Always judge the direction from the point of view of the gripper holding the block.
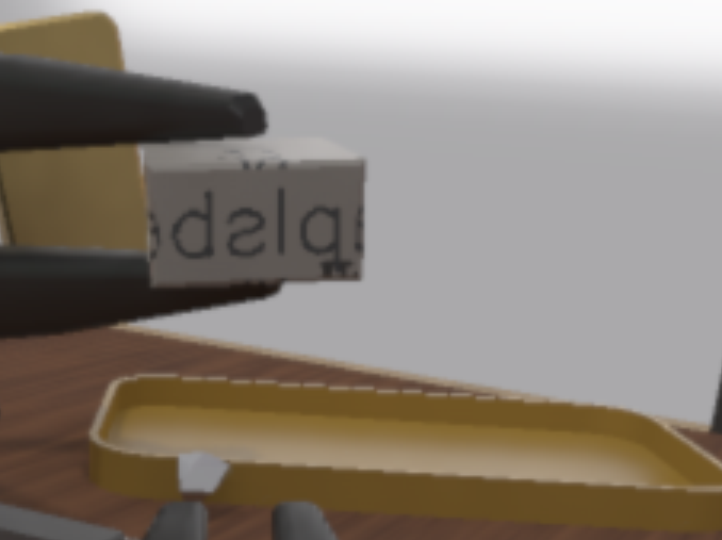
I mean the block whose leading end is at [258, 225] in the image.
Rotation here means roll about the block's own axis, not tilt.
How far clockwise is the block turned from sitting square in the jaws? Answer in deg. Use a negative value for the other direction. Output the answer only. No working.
-7
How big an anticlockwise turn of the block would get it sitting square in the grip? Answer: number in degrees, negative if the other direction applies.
-7
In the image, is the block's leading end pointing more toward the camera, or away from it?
toward
